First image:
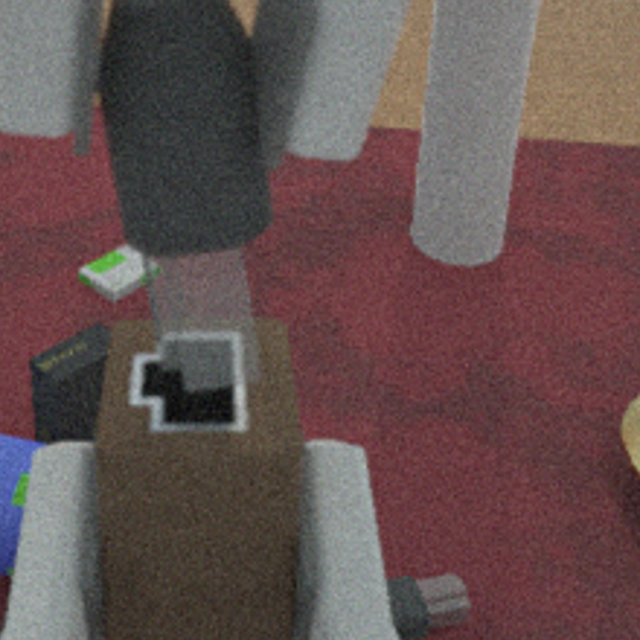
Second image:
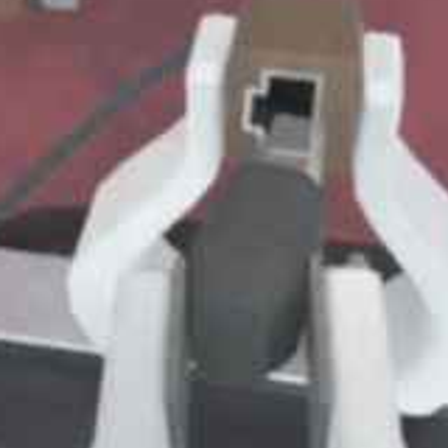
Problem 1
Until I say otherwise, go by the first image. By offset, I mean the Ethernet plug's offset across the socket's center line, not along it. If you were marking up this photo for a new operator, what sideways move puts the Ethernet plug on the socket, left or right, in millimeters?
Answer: Left, 2.1 mm
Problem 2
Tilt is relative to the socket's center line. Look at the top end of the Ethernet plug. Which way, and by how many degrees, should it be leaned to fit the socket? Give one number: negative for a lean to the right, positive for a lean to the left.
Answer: -8.0°
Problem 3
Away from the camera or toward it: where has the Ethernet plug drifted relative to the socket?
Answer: Toward it
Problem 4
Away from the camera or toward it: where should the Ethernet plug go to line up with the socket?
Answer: Away from it
